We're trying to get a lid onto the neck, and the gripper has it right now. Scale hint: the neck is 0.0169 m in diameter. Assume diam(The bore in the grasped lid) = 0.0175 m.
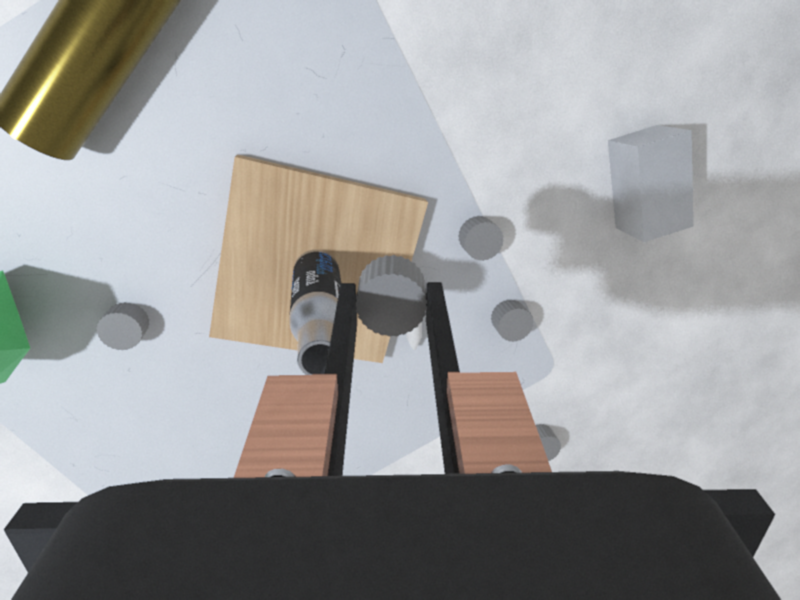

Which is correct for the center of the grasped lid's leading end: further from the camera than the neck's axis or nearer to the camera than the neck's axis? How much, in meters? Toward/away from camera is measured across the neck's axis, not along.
Nearer, 0.0309 m
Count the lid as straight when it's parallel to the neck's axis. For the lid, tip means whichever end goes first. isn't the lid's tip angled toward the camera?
yes
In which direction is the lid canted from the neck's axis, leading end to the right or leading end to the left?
Right
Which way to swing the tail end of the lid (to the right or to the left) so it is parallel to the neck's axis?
Right
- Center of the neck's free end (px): (319, 360)
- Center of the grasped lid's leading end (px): (392, 285)
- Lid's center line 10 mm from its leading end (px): (391, 299)
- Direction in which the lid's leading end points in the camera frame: [0.00, -0.48, 0.88]
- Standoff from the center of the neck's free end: 0.0136 m
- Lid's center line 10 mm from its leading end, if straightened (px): (396, 297)
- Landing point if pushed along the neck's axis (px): (386, 271)
